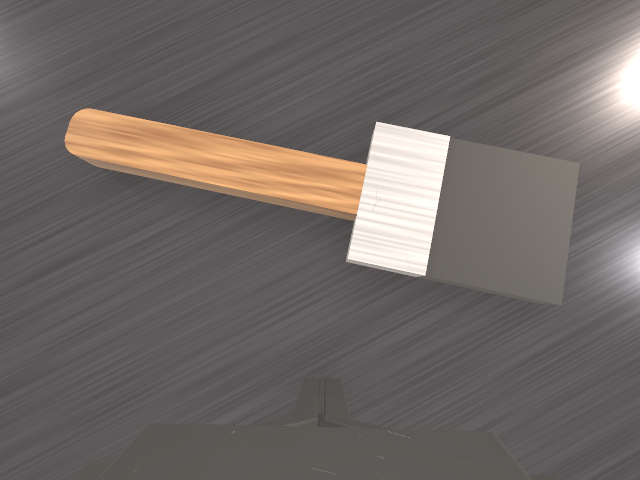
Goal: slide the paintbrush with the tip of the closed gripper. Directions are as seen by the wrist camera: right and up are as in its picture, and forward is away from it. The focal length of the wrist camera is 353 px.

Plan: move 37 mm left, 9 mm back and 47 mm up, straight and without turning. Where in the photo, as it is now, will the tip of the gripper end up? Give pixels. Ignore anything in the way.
(204, 252)

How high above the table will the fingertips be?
21 mm

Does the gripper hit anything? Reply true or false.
false
